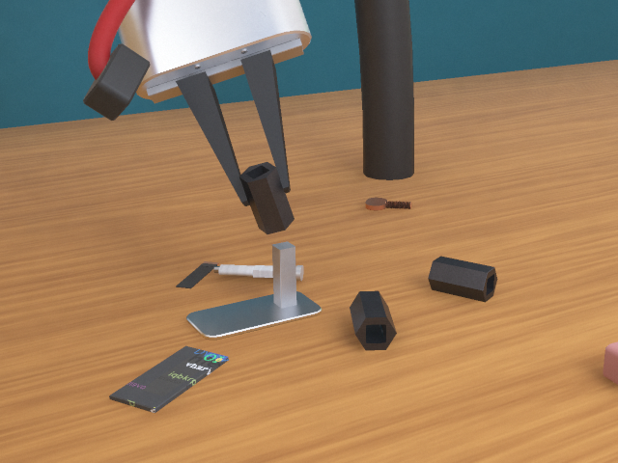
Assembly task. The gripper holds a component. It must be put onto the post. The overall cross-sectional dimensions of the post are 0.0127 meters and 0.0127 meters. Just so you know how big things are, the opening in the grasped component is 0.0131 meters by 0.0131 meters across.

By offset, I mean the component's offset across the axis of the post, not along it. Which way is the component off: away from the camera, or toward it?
away
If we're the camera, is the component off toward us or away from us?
away from us
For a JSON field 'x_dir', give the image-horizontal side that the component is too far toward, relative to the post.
left
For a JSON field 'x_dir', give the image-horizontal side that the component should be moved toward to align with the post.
right
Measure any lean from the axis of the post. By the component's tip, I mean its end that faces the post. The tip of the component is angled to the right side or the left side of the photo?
It is angled to the right side.
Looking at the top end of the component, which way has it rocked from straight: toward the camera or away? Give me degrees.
Toward the camera, 13°
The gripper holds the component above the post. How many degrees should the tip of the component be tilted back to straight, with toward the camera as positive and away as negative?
+13°
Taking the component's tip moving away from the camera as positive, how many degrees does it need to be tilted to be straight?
-13°
